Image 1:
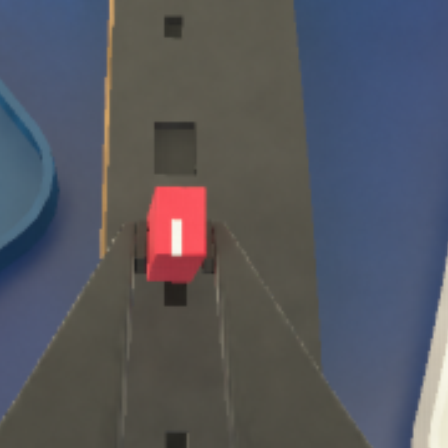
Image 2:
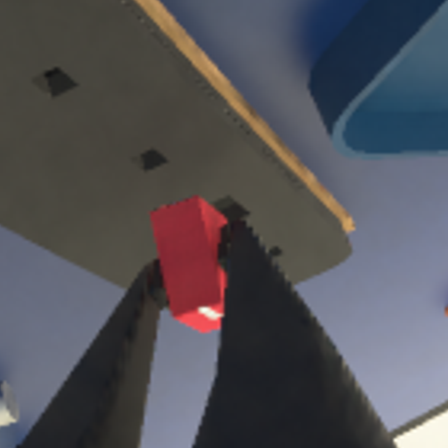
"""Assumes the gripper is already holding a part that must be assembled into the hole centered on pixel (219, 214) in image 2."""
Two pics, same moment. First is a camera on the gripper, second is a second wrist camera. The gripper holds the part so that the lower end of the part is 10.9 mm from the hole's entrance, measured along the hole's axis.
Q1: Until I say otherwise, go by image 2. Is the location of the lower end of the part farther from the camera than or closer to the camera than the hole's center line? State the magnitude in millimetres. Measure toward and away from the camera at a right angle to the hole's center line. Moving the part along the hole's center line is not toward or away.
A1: closer, 31 mm
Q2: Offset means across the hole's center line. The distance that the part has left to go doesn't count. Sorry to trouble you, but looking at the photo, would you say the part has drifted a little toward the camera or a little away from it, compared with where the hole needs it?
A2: toward
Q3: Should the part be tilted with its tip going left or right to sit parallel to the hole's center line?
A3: left
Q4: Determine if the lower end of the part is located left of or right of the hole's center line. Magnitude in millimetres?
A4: left, 6 mm
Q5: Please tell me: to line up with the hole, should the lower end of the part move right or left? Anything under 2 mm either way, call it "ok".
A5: right
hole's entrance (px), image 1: x=174, y=147
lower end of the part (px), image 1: x=168, y=251
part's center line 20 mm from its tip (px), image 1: x=179, y=223
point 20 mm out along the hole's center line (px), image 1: x=178, y=111
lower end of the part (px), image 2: x=188, y=213
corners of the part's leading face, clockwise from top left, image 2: x=149, y=210, x=197, y=194, x=225, y=216, x=179, y=232
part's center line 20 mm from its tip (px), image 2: x=210, y=308
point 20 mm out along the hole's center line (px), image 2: x=247, y=292
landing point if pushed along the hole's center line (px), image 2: x=172, y=166
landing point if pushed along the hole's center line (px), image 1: x=166, y=265
